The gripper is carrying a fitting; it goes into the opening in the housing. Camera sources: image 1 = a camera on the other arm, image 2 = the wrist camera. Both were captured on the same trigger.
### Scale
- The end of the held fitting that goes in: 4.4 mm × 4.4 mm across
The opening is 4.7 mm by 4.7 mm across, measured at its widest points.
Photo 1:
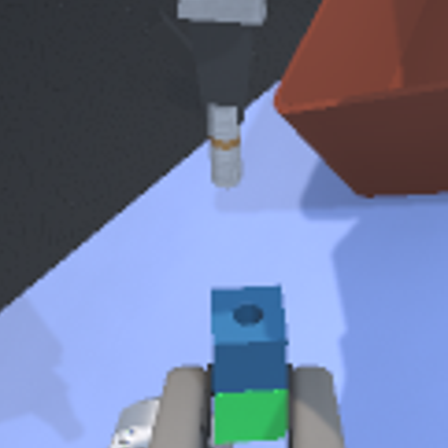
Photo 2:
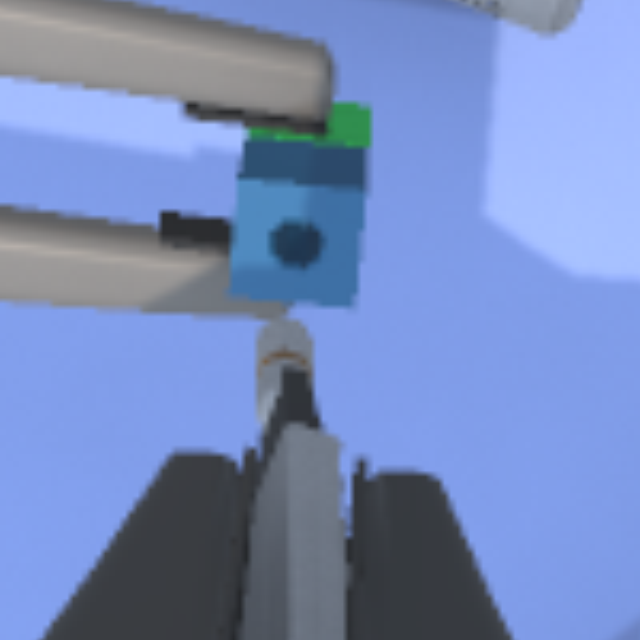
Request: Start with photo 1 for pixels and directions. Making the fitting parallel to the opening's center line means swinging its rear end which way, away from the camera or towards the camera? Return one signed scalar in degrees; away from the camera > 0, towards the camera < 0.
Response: -4
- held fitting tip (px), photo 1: [226, 180]
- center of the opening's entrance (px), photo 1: [248, 313]
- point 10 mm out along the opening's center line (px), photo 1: [247, 268]
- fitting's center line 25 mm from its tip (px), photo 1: [222, 30]
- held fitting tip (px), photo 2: [283, 340]
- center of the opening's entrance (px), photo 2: [296, 244]
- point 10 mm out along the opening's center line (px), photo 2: [291, 287]
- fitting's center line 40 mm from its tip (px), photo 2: [289, 588]
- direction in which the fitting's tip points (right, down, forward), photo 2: [-0.07, -0.30, 0.95]
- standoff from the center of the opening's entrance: 0.0280 m
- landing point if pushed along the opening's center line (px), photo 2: [299, 213]
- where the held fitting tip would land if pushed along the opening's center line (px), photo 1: [229, 315]
